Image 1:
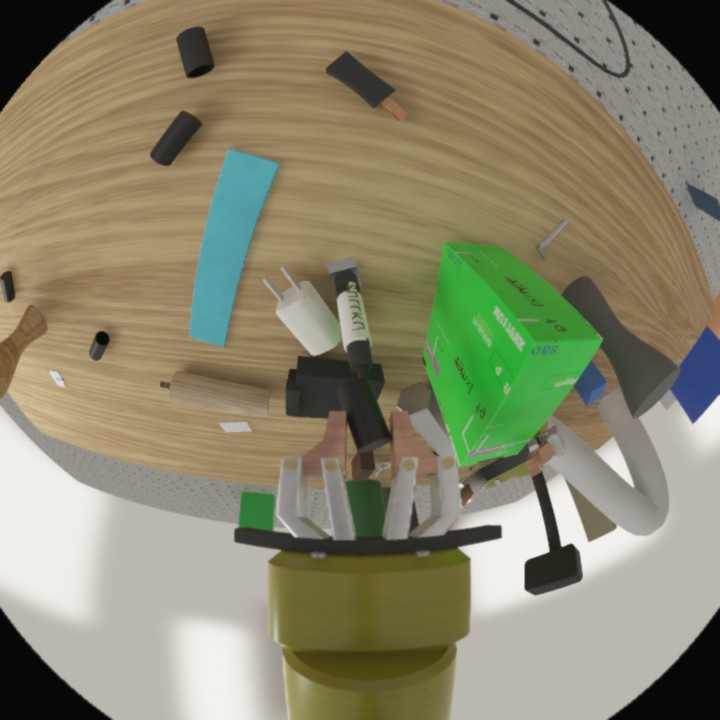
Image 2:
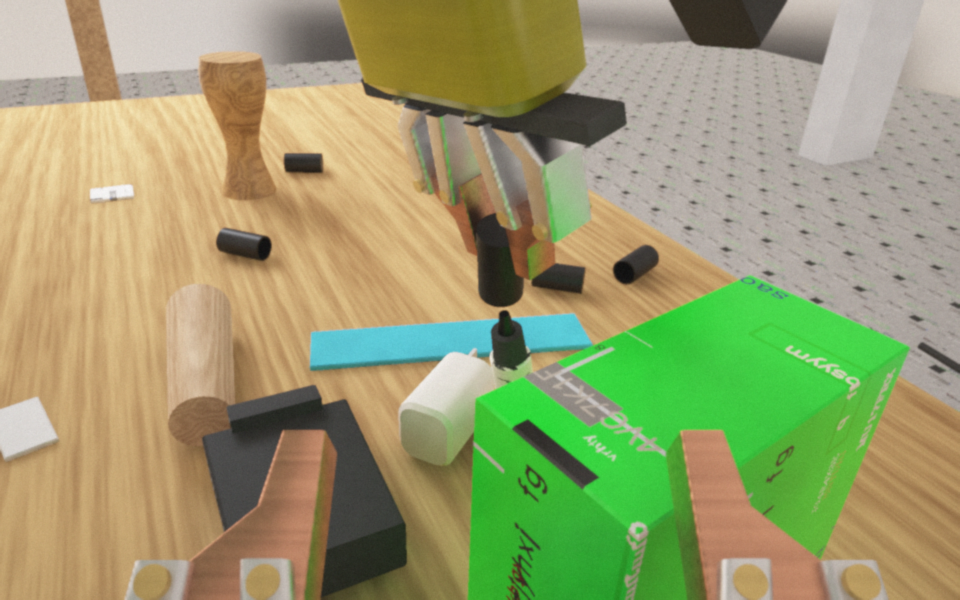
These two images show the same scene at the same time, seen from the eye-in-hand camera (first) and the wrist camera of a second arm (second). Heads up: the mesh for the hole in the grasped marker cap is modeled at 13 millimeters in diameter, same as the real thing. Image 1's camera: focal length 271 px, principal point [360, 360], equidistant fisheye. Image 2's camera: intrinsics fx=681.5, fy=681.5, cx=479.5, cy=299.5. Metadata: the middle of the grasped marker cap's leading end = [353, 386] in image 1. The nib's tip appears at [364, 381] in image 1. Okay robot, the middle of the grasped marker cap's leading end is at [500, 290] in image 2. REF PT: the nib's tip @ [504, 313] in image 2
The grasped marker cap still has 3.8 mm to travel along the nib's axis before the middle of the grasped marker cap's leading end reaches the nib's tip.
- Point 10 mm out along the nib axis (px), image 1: [368, 401]
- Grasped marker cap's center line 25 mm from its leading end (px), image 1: [372, 438]
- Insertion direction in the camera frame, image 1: [-0.15, -0.84, 0.52]
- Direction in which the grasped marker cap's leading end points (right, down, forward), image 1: [-0.32, -0.81, 0.49]
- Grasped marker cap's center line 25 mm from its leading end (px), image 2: [501, 237]
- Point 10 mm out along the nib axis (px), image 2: [500, 291]
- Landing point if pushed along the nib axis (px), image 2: [502, 298]
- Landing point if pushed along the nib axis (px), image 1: [351, 379]
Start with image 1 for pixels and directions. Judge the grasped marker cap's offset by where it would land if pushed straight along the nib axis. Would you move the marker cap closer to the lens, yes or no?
No
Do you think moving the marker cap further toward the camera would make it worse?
Yes
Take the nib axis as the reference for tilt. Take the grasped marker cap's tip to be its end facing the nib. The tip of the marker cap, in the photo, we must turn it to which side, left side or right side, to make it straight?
right
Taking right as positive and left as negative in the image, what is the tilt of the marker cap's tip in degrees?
-10°
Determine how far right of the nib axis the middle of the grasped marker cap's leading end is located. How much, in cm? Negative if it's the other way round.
-0.6
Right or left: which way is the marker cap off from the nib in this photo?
It's off to the left.
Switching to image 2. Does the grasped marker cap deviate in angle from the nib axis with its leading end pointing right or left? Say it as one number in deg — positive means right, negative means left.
-6
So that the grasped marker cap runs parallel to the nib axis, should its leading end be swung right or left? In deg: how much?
Right, 6 degrees
